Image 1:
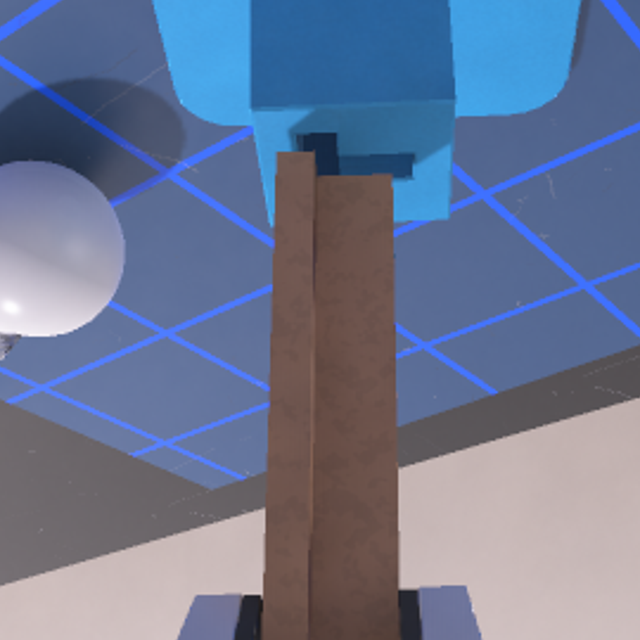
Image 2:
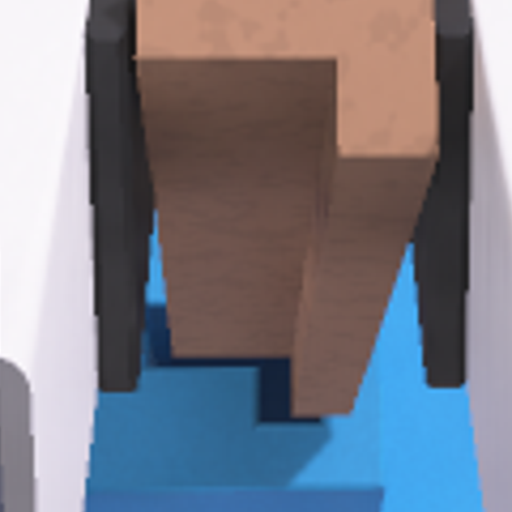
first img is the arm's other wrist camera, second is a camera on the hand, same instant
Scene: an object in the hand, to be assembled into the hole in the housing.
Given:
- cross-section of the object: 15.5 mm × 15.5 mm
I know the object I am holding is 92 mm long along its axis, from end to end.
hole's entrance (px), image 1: (356, 169)
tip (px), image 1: (337, 188)
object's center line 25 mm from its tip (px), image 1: (336, 341)
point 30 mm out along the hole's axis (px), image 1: (362, 359)
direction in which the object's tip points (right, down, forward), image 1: [-0.01, -0.91, 0.41]
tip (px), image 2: (261, 325)
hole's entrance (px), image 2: (230, 334)
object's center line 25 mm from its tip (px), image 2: (266, 268)
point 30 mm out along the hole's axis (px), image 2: (222, 244)
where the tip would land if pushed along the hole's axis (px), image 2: (262, 333)
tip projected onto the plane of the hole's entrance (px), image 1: (336, 170)

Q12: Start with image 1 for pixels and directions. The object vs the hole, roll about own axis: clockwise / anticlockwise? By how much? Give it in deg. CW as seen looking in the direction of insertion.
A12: 0°

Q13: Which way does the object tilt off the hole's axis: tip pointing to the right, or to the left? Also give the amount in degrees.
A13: 1° right

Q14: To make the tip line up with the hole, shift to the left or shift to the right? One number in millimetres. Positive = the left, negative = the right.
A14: -2.8

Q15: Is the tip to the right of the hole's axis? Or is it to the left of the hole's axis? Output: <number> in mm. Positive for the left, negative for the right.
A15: 2.8

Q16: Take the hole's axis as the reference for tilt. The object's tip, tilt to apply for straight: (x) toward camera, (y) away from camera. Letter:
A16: x

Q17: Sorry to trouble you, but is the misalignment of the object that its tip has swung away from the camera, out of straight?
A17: Yes
